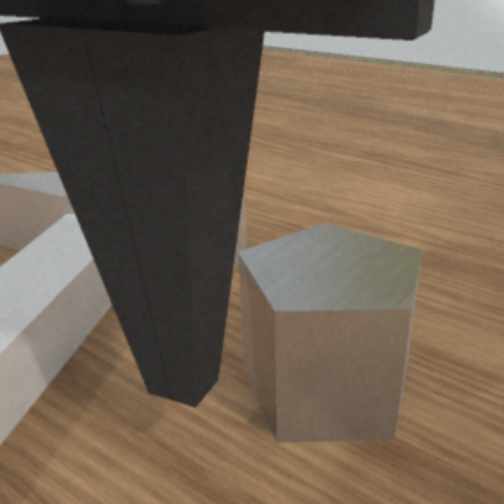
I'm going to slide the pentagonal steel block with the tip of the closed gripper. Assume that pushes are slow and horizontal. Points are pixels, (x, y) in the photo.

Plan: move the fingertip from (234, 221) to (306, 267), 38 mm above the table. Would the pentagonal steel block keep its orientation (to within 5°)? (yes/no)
yes
